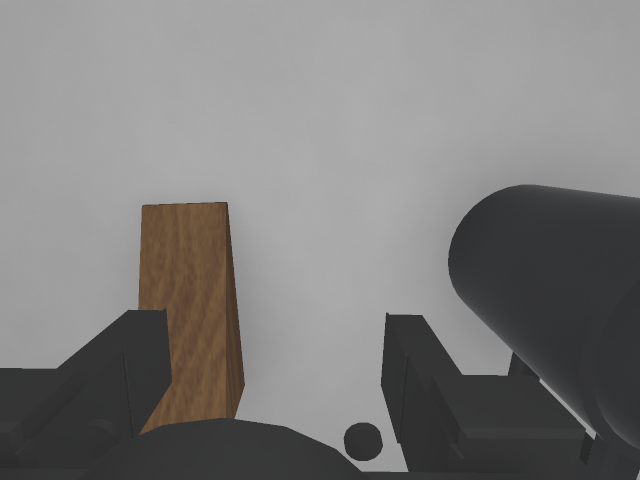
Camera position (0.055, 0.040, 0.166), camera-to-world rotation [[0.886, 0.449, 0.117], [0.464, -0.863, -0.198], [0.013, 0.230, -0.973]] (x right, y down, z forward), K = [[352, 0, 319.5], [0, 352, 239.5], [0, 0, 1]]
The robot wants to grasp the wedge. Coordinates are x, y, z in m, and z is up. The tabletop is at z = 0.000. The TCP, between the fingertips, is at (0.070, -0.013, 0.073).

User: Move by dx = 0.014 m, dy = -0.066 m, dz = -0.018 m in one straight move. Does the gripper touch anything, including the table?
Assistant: No
